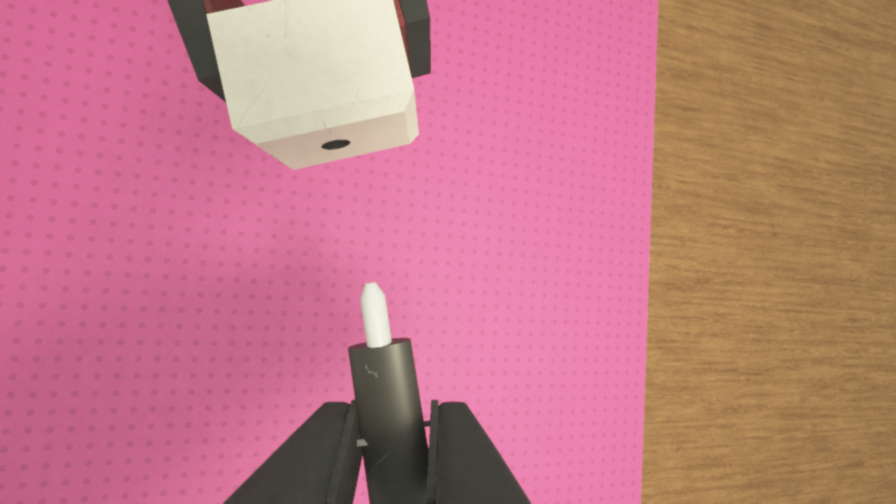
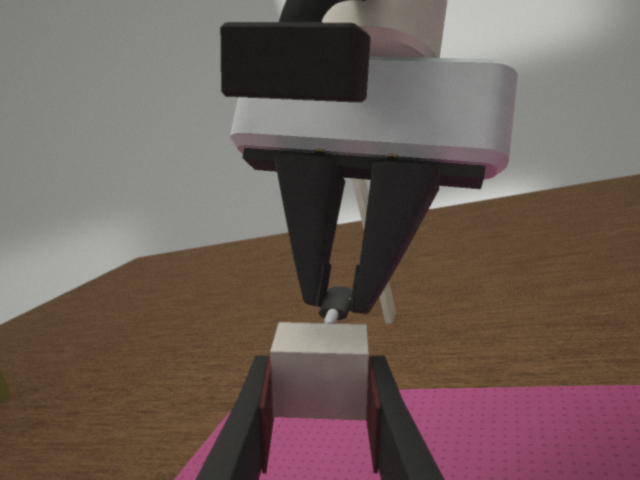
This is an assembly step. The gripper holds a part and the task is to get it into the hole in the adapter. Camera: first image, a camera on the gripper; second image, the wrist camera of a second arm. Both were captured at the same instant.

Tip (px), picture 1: (370, 282)
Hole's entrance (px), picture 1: (336, 144)
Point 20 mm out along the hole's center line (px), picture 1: (360, 250)
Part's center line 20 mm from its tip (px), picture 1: (385, 384)
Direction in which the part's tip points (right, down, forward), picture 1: [-0.13, -0.99, -0.09]
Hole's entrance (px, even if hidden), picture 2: (326, 350)
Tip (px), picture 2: (329, 324)
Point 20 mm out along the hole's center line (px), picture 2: (328, 323)
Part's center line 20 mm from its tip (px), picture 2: (335, 308)
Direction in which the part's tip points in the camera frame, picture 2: [-0.15, 0.18, -0.97]
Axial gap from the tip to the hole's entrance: 26.1 mm
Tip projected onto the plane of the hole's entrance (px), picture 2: (326, 359)
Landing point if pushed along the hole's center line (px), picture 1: (339, 150)
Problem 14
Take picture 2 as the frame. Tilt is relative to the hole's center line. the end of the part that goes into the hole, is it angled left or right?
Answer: left
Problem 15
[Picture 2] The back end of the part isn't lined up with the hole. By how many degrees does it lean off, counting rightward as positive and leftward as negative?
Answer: +6°
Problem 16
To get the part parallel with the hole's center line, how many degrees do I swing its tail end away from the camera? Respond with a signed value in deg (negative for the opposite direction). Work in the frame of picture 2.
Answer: -6
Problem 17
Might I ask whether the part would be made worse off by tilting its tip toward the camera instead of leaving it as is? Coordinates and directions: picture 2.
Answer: Yes
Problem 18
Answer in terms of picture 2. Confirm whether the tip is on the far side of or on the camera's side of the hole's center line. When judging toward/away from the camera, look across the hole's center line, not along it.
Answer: Far side
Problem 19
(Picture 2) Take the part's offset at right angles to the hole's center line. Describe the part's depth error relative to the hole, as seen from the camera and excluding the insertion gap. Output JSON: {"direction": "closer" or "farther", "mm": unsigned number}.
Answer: {"direction": "farther", "mm": 3.6}
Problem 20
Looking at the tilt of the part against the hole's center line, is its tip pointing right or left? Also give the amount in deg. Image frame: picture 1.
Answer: 4 deg right
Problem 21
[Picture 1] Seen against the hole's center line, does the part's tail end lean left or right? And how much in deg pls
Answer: 4 deg left
